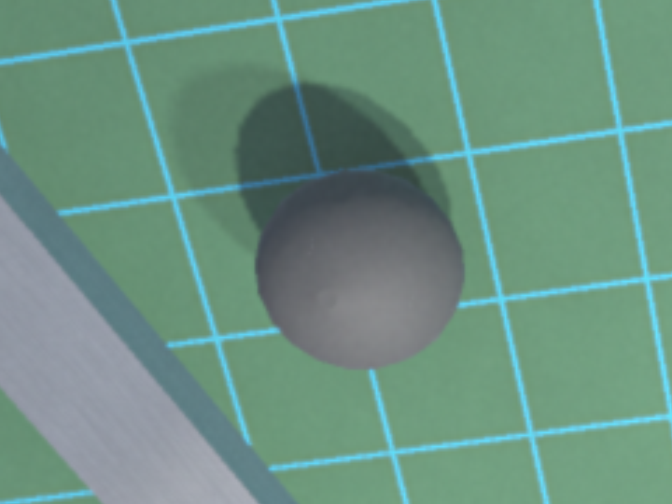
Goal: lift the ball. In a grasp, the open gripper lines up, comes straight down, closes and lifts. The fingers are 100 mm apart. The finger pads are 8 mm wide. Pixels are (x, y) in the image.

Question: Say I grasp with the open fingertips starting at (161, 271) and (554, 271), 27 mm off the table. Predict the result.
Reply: It's held firmly, and lifts cleanly.
